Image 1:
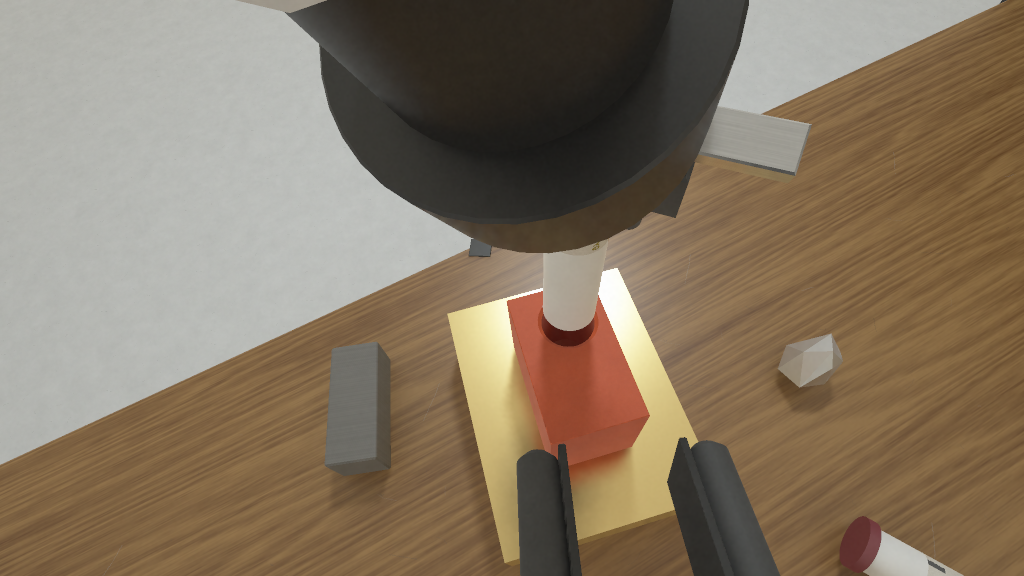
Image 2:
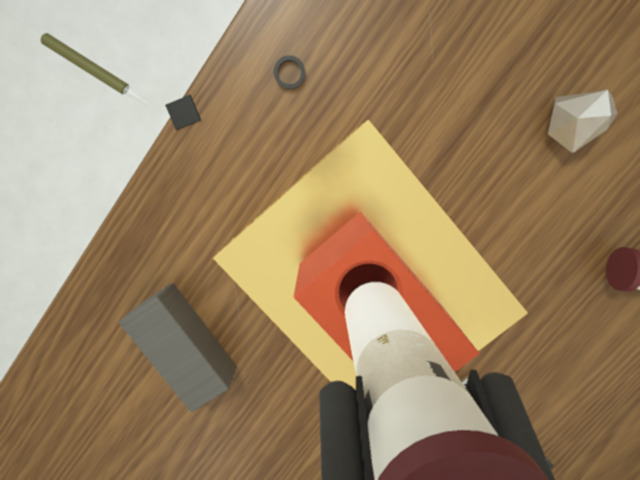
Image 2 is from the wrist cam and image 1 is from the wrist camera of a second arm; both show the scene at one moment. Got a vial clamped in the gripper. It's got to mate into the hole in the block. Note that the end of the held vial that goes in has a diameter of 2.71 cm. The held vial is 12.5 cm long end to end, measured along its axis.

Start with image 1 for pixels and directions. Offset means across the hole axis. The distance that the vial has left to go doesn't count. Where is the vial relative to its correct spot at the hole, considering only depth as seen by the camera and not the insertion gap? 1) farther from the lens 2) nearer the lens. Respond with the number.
2
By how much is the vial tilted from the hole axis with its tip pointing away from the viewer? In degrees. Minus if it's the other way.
-4
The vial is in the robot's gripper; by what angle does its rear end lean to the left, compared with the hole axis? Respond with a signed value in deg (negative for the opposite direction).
-1
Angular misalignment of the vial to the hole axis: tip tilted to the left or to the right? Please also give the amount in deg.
Left, 1 deg
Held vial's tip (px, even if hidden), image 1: [568, 309]
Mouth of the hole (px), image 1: [567, 320]
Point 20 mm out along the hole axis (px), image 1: [569, 303]
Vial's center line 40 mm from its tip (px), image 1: [573, 262]
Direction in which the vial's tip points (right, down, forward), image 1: [0.04, 0.57, 0.82]
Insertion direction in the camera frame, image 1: [0.07, 0.51, 0.85]
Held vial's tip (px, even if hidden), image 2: [375, 311]
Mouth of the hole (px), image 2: [368, 293]
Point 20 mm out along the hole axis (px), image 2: [373, 308]
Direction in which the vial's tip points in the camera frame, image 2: [0.00, -0.14, 0.99]
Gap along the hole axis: 18 mm
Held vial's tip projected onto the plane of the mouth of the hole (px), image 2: [370, 297]
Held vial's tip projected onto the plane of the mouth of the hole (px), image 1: [567, 324]
